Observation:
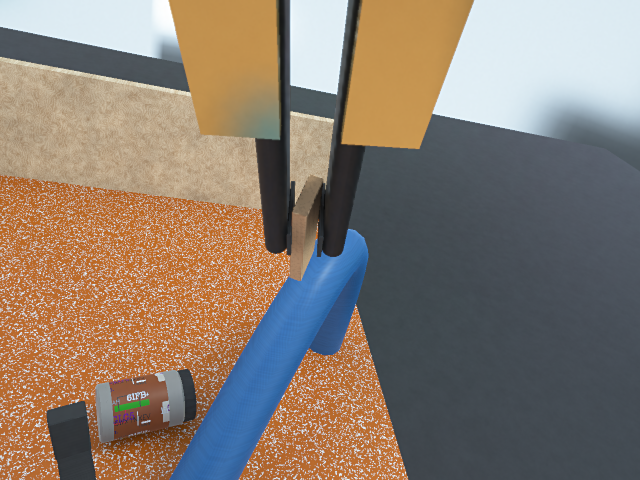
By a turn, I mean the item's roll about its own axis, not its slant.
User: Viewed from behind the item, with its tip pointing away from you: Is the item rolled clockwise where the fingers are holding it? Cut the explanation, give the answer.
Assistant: Yes

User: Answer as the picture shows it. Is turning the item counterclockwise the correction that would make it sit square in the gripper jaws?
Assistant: Yes
